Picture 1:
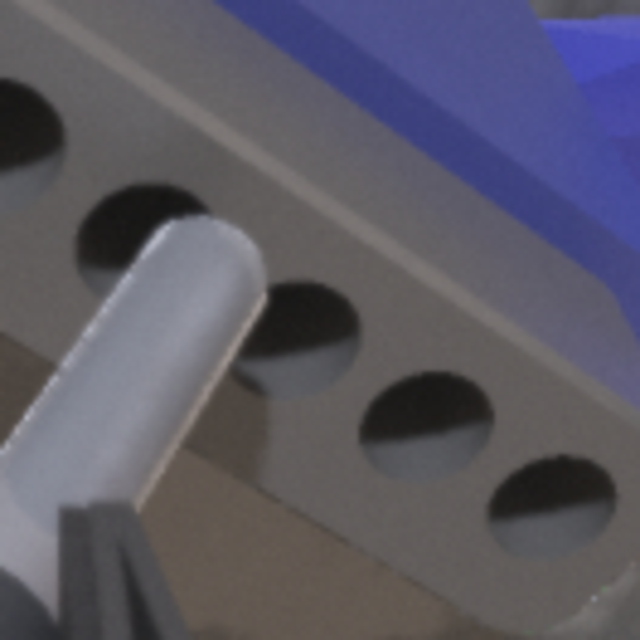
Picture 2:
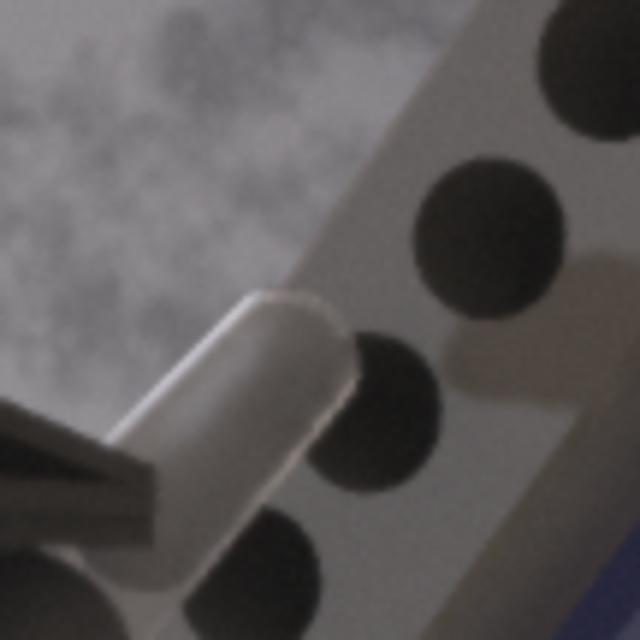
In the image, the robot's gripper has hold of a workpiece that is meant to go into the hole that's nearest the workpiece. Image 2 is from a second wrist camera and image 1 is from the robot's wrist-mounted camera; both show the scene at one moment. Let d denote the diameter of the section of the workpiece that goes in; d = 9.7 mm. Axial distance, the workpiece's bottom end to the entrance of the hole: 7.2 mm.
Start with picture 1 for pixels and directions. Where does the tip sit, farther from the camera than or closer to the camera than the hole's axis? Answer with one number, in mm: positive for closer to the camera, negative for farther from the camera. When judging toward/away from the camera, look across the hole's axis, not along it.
1
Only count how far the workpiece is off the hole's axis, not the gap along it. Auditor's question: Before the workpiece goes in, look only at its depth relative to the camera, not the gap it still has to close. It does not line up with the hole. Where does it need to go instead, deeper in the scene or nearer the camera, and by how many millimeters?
Deeper in the scene, 1 mm
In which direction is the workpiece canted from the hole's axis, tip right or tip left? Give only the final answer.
Right
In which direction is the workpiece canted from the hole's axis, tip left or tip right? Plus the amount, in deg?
Right, 26.5 degrees
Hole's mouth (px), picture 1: (147, 248)
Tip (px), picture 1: (209, 268)
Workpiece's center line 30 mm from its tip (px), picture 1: (51, 510)
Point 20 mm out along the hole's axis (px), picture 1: (173, 393)
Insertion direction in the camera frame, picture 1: [-0.05, -0.60, 0.80]
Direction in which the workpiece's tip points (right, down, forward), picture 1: [0.40, -0.59, 0.70]
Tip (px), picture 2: (295, 349)
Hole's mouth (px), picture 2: (367, 413)
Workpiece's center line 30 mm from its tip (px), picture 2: (118, 545)
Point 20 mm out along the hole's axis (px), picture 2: (242, 396)
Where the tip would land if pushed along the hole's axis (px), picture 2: (338, 357)
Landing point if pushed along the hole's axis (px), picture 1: (199, 221)
